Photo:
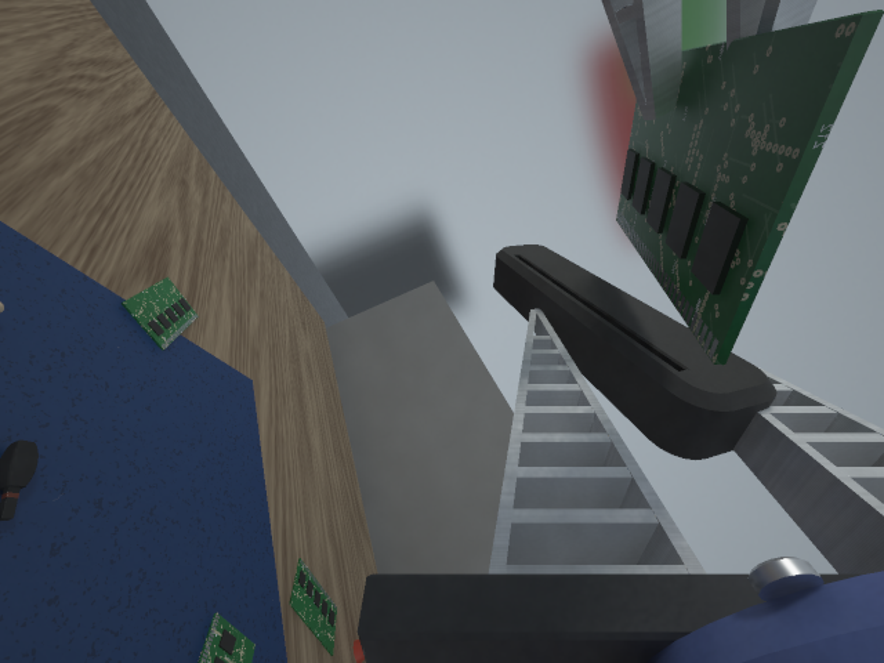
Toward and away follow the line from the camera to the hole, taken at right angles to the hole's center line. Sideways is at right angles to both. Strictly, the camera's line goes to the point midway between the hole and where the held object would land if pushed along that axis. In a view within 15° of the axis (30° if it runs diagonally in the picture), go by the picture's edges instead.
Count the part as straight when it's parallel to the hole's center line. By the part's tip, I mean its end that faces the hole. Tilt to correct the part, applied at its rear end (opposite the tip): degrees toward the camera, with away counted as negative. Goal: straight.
-6°
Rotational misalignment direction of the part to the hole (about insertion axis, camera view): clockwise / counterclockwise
clockwise
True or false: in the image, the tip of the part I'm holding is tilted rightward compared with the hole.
True
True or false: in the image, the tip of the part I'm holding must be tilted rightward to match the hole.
False
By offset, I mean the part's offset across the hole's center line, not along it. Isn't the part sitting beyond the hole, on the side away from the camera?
No
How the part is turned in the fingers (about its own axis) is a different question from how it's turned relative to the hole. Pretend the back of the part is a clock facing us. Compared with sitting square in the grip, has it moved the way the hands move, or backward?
It has moved the way the hands move, 28°.
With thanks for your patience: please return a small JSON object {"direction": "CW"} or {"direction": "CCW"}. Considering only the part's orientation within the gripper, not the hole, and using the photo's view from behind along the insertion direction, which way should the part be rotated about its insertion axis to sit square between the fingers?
{"direction": "CCW"}
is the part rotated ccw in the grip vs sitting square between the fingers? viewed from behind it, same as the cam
no
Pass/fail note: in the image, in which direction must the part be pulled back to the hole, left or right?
Left
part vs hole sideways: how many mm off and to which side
16 mm, right
